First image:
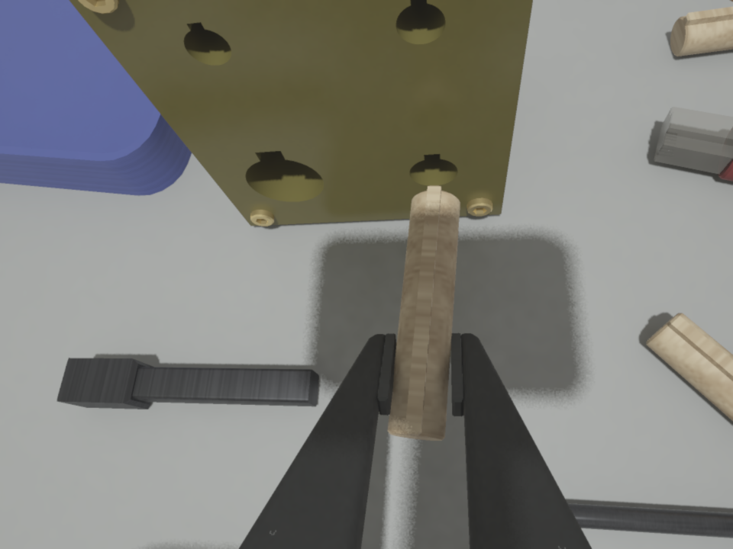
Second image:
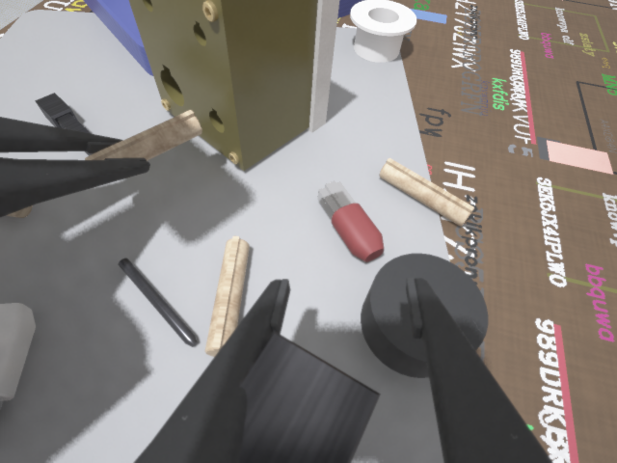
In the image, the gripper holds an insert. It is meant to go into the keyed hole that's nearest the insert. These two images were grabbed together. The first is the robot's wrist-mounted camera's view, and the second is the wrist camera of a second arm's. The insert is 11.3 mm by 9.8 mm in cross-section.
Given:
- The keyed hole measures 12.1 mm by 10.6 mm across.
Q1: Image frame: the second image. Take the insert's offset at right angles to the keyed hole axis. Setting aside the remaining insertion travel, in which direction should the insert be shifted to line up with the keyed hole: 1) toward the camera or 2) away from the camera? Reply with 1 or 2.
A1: 2
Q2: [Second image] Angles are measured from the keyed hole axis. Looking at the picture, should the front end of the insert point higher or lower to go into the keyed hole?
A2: higher
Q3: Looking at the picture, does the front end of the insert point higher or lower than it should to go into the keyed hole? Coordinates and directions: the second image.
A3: lower
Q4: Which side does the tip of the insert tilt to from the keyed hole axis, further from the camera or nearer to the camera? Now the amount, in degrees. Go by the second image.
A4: nearer, 4°
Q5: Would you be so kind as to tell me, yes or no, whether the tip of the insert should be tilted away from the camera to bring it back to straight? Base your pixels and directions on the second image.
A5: Yes
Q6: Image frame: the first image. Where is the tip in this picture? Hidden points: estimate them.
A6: (435, 201)
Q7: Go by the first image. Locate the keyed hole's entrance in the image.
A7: (433, 172)
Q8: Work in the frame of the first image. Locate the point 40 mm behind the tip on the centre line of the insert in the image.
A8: (418, 402)
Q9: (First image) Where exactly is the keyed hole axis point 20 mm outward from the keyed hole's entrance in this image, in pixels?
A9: (434, 255)
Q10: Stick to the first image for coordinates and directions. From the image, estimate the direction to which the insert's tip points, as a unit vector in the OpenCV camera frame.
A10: [0.12, -0.93, 0.36]
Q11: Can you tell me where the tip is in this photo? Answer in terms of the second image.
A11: (196, 123)
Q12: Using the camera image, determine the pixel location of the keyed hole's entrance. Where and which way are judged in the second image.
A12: (216, 122)
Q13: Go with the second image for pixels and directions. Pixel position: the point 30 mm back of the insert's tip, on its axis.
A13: (131, 153)
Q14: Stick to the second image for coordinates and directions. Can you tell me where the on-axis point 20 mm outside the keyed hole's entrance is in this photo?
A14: (180, 142)
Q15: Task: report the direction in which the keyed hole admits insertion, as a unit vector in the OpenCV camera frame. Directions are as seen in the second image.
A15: [0.68, -0.59, 0.43]
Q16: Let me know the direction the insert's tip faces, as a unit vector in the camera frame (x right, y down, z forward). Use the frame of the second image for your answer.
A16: [0.74, -0.54, 0.40]
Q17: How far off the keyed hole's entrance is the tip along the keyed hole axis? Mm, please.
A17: 11 mm
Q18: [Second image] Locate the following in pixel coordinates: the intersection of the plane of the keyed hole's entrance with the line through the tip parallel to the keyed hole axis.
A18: (215, 112)
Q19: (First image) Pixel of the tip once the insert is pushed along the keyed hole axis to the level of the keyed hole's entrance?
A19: (435, 157)
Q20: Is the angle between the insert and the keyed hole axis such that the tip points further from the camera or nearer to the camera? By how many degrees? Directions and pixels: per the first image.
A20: 0°
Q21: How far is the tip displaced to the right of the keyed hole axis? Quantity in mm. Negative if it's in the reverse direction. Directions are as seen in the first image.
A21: 0
